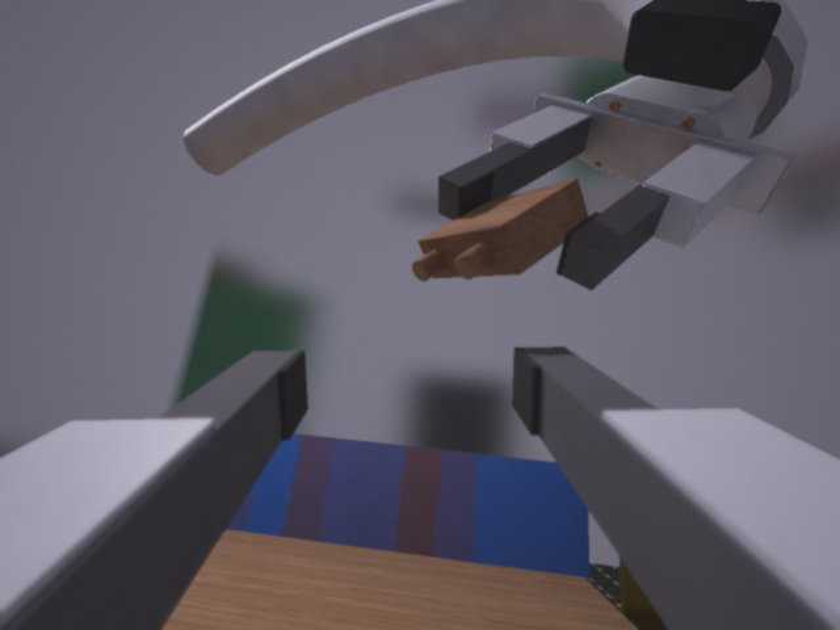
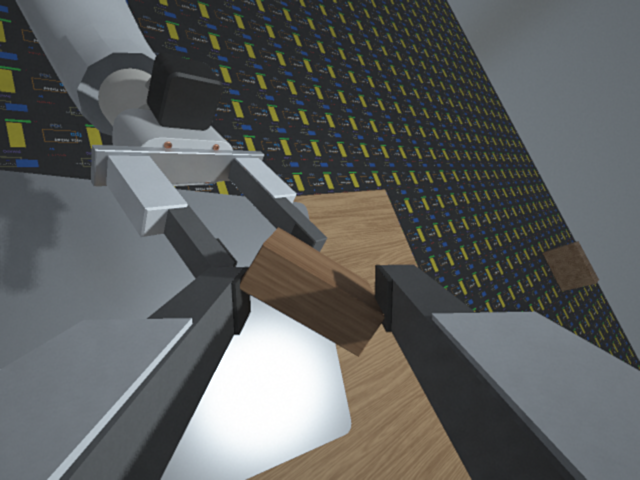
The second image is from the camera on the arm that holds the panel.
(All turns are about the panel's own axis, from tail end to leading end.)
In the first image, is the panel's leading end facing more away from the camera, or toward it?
Toward
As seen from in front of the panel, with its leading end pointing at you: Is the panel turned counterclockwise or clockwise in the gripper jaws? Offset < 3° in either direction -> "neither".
Counterclockwise
